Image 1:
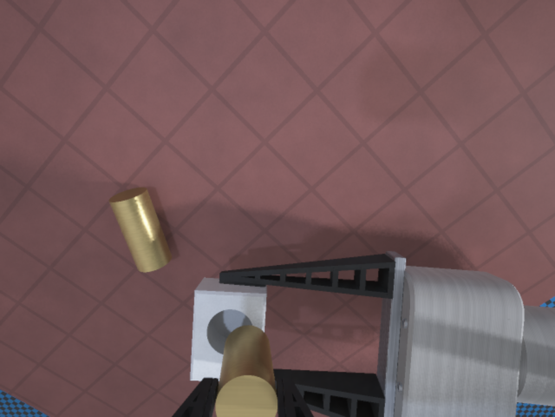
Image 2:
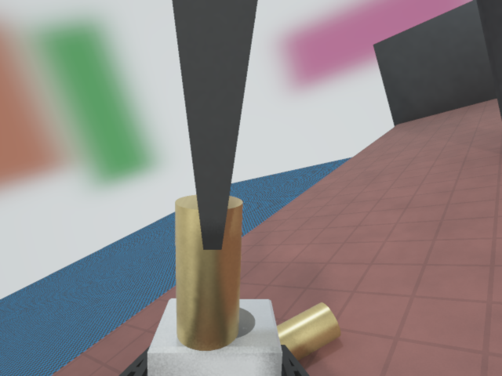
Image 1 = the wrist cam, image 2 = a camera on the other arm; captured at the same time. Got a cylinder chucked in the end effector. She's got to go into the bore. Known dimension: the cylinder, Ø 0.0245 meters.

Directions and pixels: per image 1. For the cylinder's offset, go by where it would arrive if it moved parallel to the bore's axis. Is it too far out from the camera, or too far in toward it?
Too far out from the camera, 5.6 mm.
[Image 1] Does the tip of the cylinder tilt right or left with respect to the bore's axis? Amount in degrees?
Left, 3°
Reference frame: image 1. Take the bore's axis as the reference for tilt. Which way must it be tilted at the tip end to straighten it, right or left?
right
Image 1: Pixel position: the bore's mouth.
(230, 332)
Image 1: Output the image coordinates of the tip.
(247, 347)
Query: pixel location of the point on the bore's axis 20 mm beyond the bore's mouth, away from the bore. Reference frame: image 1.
(226, 348)
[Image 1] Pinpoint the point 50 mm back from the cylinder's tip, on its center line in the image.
(246, 401)
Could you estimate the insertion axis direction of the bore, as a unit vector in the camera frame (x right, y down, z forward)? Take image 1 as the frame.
[-0.04, -0.04, 1.00]
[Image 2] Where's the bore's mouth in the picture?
(225, 321)
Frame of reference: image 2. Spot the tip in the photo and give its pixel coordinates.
(208, 329)
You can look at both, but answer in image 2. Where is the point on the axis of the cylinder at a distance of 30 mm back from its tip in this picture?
(208, 259)
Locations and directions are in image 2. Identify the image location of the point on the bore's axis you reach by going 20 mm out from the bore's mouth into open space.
(226, 277)
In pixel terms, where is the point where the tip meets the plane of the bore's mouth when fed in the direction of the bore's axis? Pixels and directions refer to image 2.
(208, 334)
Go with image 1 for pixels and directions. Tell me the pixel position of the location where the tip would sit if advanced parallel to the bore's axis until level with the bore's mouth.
(247, 345)
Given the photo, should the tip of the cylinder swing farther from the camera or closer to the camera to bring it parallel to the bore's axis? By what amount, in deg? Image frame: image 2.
Closer, 3°
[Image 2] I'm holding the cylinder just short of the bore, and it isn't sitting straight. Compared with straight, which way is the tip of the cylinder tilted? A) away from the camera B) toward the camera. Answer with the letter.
A
